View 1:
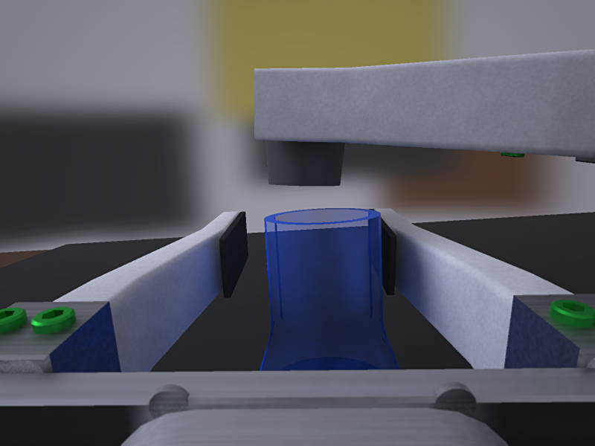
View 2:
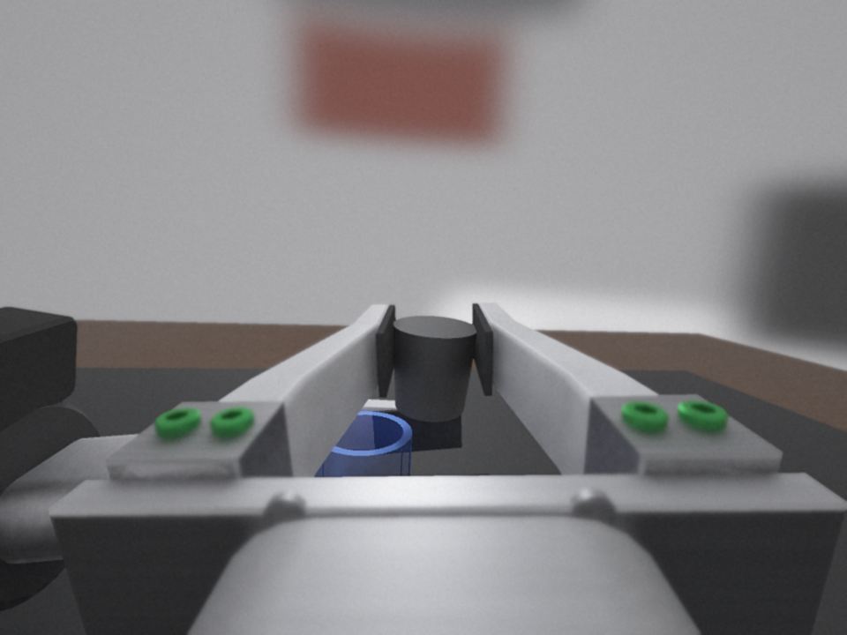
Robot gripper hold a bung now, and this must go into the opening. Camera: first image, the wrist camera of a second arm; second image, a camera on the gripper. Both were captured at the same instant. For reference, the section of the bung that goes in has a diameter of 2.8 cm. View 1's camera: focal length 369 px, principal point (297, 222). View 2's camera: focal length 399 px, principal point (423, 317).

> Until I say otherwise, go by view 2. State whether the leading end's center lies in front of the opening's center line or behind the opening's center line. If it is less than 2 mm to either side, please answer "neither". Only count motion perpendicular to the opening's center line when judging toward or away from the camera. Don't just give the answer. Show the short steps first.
View 2: leading end at (429, 404), opening at (363, 430)
View 1: leading end at (304, 184), opening at (321, 215)
Let g be the gap along the axis, d the offset away from view 2's camera, and s the offset to the right in view 2
s ≈ 23.4 mm
In view 2 it looks 9.0 mm out along the axis: 0.9 g + 0.43 d - 0.04 s = 9.0
In view 1 it looks -5.7 mm across the axis (right is positive): -1.0 d = -5.7
Solving: g = 8.3 mm, d = 5.7 mm
Final answer: Behind

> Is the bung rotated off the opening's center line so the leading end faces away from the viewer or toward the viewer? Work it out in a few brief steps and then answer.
Leading end at (429, 404)
30 mm back along its center line: (435, 326)
If it were straight, that would be at (434, 325)
The difference has a component of 1.3 px toward the viewer
At about 0.57 px/mm, that's 1.3 / 0.57 = 2.3 mm
Its back end leans asin(2.3 / 30) = 4° that way, so its leading end points away from the viewer
Final answer: Away

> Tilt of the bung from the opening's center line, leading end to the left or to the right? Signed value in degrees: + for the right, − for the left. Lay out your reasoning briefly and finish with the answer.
Leading end at (429, 404)
30 mm back along its center line: (435, 326)
If it were straight, that would be at (434, 325)
The difference has a component of 0.9 px to the right
At about 2.81 px/mm, that's 0.9 / 2.81 = 0.3 mm
Its back end leans asin(0.3 / 30) = 1° that way, so its leading end points to the left
Final answer: -1
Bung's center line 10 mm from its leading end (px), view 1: (304, 156)
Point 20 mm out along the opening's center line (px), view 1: (318, 146)
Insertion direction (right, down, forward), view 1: [0.05, 0.99, 0.15]
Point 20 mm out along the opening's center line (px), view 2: (365, 376)
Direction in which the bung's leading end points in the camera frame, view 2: [-0.07, 0.97, 0.24]
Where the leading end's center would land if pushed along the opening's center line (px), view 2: (428, 425)
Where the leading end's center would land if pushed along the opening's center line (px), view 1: (305, 207)

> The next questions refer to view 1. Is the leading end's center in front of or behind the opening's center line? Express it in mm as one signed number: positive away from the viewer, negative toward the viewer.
23.5

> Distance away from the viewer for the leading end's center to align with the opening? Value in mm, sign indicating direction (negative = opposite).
-23.5
